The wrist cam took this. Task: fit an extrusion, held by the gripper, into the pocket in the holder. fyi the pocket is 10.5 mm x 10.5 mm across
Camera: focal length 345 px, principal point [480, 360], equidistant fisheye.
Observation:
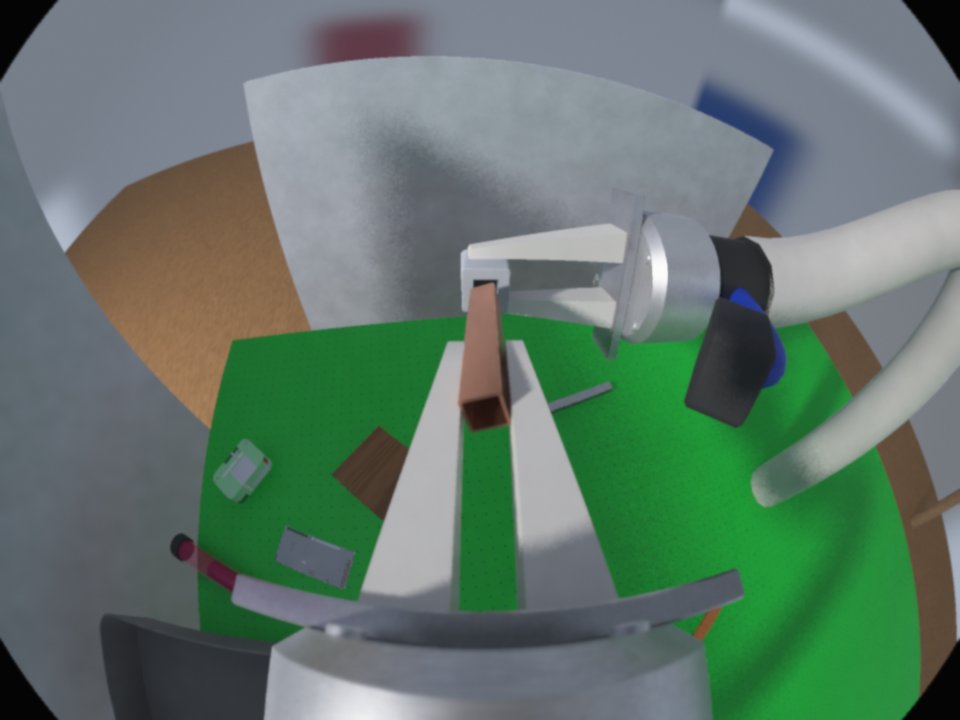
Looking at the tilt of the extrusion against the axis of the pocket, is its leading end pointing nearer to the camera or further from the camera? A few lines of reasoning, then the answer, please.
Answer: If it were straight, the extrusion would be seen about 24° from end-on
It's seen about 21° from end-on
Its rear end leans 24 - 21 = 3° nearer to the camera, so its leading end points further from the camera
Final answer: further
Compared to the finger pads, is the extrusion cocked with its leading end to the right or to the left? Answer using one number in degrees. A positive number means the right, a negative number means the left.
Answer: 0
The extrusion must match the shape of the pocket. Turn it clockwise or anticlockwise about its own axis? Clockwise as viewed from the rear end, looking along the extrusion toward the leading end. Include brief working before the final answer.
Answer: Across its leading end, its midline runs from [473, 300] to [497, 293]
Matched to the pocket, that would run from [472, 296] to [497, 296]
So it's rolled about 17° anticlockwise
Final answer: clockwise
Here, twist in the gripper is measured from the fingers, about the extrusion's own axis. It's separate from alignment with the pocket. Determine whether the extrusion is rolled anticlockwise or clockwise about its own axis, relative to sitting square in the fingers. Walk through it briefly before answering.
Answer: Across its leading end, its midline runs from [473, 300] to [497, 293]
Square in the fingers, that would run from [472, 296] to [497, 296]
So it's rolled about 16° anticlockwise
Final answer: anticlockwise
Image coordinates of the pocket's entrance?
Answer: [485, 291]
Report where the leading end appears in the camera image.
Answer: [485, 296]
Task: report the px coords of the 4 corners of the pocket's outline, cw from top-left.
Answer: [473, 279], [498, 279], [497, 302], [473, 302]
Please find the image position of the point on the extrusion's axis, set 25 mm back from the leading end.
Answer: [485, 323]
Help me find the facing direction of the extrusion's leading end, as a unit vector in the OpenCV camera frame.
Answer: [0.01, -0.53, 0.85]
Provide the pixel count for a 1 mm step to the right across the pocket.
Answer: 2.4
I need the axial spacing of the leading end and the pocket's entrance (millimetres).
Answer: 5.9
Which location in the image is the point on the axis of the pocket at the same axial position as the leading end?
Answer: [485, 296]
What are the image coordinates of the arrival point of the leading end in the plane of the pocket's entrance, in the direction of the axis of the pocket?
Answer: [485, 291]
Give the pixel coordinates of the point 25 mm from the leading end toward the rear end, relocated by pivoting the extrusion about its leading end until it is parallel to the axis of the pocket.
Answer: [485, 326]
